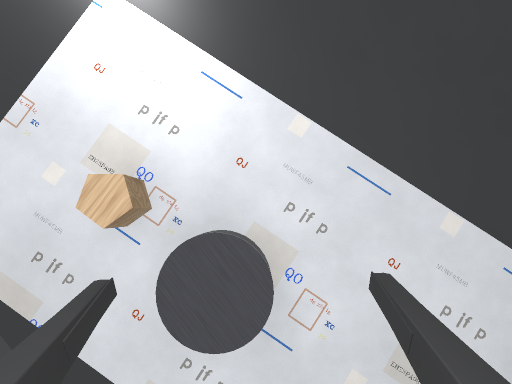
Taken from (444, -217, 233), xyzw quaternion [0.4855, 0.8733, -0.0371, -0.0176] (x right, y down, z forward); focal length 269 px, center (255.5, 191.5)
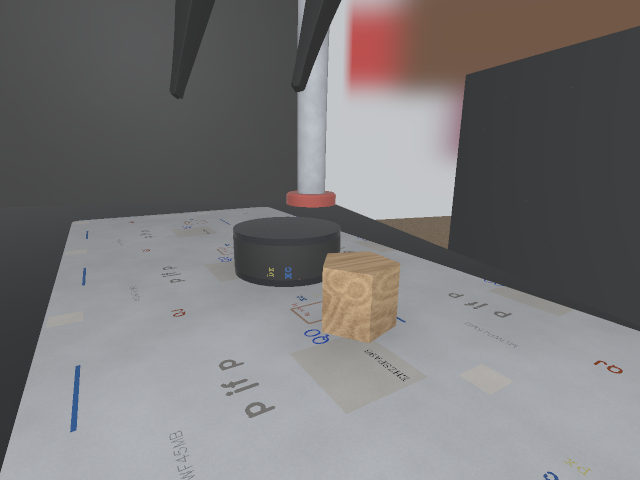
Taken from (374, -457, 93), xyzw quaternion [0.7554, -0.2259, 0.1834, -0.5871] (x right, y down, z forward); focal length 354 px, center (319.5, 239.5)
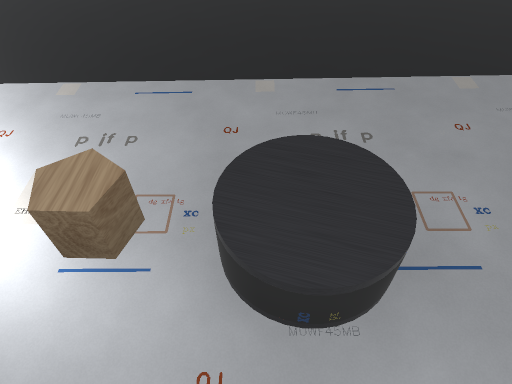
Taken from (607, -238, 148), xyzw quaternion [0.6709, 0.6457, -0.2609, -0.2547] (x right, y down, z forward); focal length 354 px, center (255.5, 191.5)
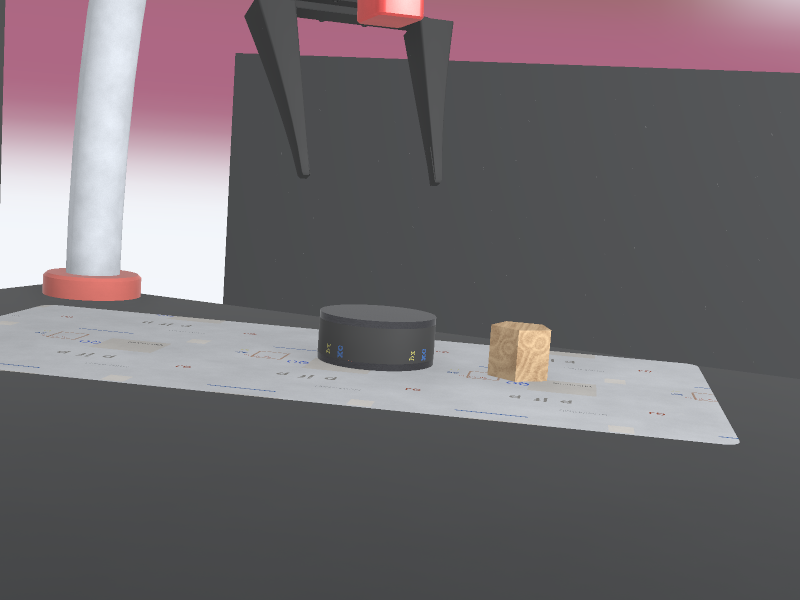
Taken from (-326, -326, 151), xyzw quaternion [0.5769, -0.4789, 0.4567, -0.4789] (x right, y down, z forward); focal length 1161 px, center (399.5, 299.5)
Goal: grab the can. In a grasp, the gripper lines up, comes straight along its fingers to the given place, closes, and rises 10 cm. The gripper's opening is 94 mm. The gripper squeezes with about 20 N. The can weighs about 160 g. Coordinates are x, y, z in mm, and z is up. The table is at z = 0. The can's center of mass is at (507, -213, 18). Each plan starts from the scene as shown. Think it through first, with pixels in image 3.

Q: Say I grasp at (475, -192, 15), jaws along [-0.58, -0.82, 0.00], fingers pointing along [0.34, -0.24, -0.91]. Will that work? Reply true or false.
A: Open fingertips: (265, 144) and (430, 211)
Their height above the table: 15 mm
Way in: clear.
The fingers overlap it by 17 mm from their tips.
They meet a corner or a slope.
That's too steep for friction to hold.
Answer: false

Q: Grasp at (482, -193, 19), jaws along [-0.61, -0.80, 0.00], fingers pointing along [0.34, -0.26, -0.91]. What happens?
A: Open fingertips: (266, 147) and (437, 222)
Their height above the table: 19 mm
Way in: clear.
The fingers overlap it by 19 mm from their tips.
They meet a corner or a slope.
That's too steep for friction to hold.
Answer: It slips out as the fingers close.
